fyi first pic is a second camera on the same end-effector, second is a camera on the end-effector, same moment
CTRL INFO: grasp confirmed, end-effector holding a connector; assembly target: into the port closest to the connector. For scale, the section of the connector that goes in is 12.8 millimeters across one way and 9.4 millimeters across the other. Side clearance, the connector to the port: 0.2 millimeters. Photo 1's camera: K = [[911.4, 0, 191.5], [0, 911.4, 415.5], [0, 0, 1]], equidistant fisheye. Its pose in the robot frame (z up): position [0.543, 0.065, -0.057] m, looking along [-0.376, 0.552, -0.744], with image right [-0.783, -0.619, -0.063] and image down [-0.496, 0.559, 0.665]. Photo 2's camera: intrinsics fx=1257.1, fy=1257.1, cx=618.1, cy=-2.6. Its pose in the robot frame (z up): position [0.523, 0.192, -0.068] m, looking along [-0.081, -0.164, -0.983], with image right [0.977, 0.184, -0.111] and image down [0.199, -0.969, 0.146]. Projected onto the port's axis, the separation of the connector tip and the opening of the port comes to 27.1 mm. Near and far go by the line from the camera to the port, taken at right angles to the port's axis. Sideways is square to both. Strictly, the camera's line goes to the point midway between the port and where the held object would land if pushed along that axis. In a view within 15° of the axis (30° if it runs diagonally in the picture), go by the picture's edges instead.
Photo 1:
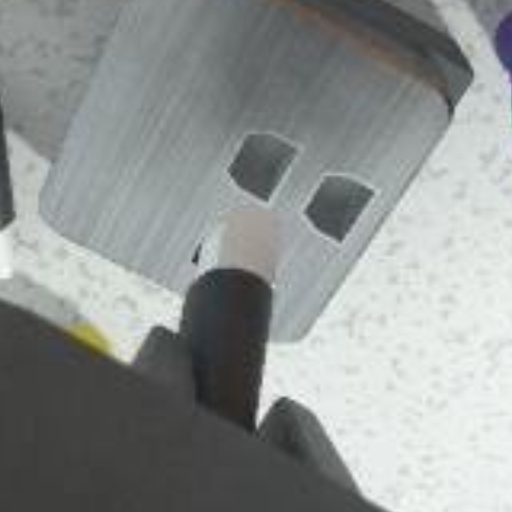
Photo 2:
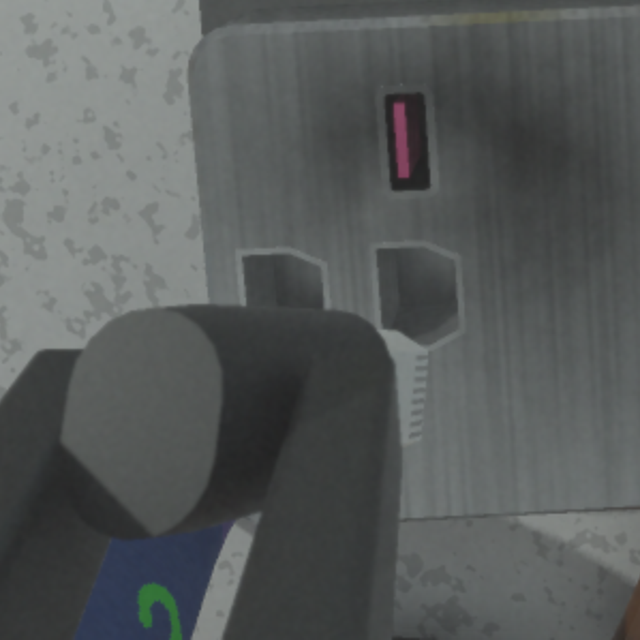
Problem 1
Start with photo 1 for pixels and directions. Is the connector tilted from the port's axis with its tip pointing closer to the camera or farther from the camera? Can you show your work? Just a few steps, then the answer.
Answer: Tip at (241, 225)
30 mm back along its center line: (214, 381)
If it were straight, that would be at (212, 319)
The difference has a component of 71.0 px farther from the camera
At about 5.59 px/mm, that's 71.0 / 5.59 = 12.7 mm
Its rear end leans asin(12.7 / 30) = 25° that way, so its tip points closer to the camera
=> Closer
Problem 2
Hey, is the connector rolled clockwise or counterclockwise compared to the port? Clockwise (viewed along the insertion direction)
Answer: Clockwise
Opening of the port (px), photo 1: (260, 164)
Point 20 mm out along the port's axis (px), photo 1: (246, 207)
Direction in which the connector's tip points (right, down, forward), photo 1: [0.16, -0.89, 0.42]
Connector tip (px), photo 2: (383, 392)
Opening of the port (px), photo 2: (418, 296)
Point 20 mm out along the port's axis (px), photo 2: (394, 363)
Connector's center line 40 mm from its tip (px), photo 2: (192, 415)
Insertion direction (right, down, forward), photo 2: [-0.02, -0.14, 0.99]
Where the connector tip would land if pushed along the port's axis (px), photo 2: (418, 296)
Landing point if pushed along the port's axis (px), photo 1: (260, 164)
